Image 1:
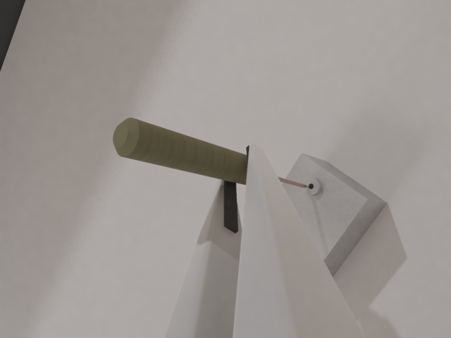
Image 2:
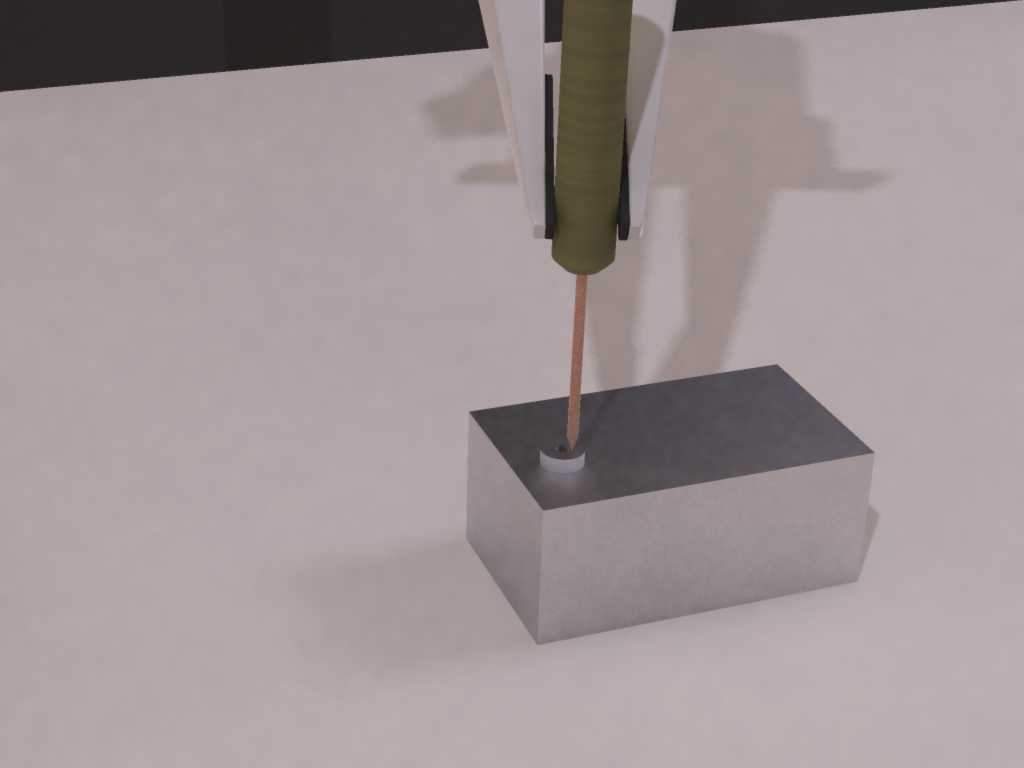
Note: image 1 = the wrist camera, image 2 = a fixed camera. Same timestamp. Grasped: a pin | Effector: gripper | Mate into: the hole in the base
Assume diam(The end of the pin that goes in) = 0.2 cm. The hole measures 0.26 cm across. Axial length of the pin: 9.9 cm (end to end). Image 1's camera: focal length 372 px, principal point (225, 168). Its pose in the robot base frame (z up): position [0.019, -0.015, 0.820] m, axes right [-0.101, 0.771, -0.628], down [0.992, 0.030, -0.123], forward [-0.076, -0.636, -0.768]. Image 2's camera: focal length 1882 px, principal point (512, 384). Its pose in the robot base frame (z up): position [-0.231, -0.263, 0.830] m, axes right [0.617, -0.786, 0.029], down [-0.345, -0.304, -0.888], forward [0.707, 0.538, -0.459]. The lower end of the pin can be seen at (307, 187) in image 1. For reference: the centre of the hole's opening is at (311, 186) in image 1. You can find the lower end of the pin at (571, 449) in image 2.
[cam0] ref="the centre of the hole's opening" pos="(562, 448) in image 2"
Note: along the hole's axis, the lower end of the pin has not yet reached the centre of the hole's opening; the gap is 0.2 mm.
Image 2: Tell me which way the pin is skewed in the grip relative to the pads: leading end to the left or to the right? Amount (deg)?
0°

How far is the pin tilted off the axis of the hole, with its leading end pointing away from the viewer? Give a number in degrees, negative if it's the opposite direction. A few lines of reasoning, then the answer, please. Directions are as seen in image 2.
If it were straight, the pin would be seen about 61° from end-on
It's seen about 57° from end-on
Its rear end leans 61 - 57 = 4° toward the viewer, so its leading end points away from the viewer
So: 4

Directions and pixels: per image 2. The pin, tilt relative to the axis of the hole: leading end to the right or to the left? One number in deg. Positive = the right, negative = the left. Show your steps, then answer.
Leading end at (571, 449)
50 mm back along its center line: (586, 197)
If it were straight, that would be at (584, 189)
The difference has a component of 2.2 px to the right
At about 6.0 px/mm, that's 2.2 / 6.0 = 0.4 mm
Its rear end leans asin(0.4 / 50) = 0° that way
So: 0

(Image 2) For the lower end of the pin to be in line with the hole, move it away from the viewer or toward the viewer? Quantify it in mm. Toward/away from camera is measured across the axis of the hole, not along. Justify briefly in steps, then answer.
Image 2: leading end at (571, 449), hole at (562, 448)
Image 1: leading end at (307, 187), hole at (311, 186)
Let g be the gap along the axis, d the offset away from image 2's camera, and s the offset to the right in image 2
s ≈ 1.6 mm
In image 2 it looks -0.1 mm out along the axis: 0.87 g + 0.49 d = -0.1
In image 1 it looks 1.5 mm out along the axis: 0.45 g - 0.6 d + 0.67 s = 1.5
Solving: g = 0.2 mm, d = -0.6 mm
So: away, 0.6 mm

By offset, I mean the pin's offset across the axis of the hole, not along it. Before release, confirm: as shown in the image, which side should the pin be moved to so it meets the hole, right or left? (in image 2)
Left

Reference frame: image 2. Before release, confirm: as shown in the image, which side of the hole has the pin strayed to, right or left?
Right

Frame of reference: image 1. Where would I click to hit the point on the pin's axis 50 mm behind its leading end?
(238, 168)

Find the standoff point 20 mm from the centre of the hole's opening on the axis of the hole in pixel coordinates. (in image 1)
(289, 182)

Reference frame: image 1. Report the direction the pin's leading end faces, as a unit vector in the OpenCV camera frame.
[0.66, 0.17, 0.74]

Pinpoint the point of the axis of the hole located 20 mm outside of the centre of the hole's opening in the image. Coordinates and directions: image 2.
(567, 349)

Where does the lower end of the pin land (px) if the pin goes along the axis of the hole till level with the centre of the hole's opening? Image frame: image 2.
(571, 450)

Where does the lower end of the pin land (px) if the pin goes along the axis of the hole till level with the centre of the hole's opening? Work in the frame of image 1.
(307, 187)
